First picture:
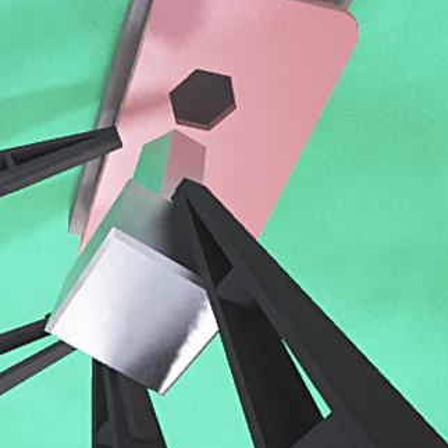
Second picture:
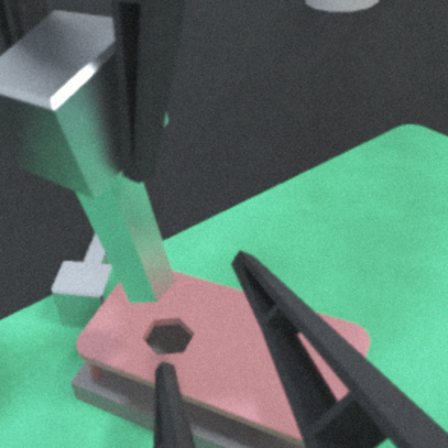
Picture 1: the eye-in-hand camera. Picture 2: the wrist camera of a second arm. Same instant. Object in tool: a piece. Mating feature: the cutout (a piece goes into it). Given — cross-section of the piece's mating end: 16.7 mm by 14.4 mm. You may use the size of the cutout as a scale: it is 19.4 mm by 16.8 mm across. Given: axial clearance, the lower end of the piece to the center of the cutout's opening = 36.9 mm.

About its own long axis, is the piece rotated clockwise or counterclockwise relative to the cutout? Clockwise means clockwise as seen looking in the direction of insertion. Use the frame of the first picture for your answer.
Clockwise
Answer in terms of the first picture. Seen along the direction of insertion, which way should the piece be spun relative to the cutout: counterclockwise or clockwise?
It should be spun counterclockwise.
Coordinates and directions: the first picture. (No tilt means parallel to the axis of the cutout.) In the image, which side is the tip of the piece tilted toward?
Right
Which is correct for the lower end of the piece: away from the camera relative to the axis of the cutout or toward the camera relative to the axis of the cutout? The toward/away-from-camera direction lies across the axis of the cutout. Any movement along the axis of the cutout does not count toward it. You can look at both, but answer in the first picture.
Toward
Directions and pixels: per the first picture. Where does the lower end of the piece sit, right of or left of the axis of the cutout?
Left
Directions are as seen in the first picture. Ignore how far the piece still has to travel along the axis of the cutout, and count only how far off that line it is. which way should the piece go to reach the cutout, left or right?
right
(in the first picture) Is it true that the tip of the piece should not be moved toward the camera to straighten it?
No
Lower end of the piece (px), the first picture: [173, 163]
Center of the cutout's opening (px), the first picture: [202, 100]
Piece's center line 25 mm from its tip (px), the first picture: [163, 208]
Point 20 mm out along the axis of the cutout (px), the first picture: [211, 137]
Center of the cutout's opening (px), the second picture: [168, 335]
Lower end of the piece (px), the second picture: [147, 282]
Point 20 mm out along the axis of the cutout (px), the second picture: [166, 297]
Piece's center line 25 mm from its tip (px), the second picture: [122, 220]
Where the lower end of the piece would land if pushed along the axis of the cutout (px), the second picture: [154, 358]
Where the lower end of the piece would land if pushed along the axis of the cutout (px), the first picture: [162, 91]
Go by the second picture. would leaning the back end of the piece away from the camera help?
yes
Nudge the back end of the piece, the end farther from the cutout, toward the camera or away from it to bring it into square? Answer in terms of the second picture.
Away from it
